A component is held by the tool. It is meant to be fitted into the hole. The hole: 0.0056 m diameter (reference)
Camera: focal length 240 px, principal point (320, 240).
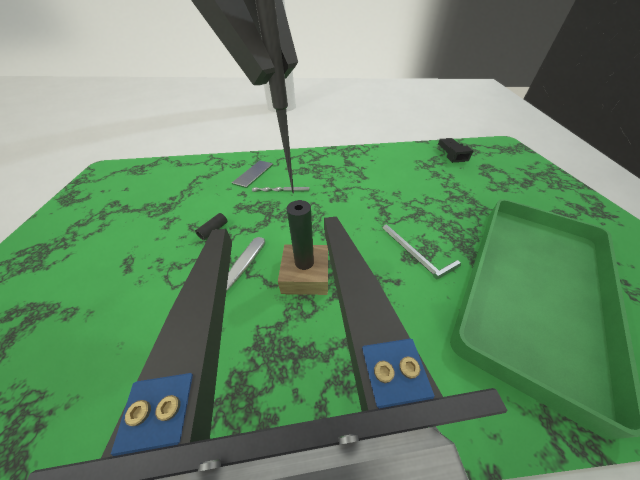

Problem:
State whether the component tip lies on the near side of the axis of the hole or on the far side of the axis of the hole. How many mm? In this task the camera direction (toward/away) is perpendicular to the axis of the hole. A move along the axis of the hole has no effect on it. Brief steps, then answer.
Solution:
Leading end at (293, 193), hole at (298, 207)
Gap along the axis ≈ 11.0 mm
Pushed straight in, it lands at (294, 206)
Its miss has a component of 0.9 px to the far side
Scale that way ≈ 0.95 px/mm
Offset = 0.9 / 0.95 = 0.9 mm
Answer: 0.9 mm to the far side
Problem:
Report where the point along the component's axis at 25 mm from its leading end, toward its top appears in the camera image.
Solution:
(287, 154)
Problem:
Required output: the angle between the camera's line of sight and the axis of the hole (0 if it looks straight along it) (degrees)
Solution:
52
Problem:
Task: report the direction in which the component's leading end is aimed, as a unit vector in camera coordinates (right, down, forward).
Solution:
[0.05, 0.71, 0.70]
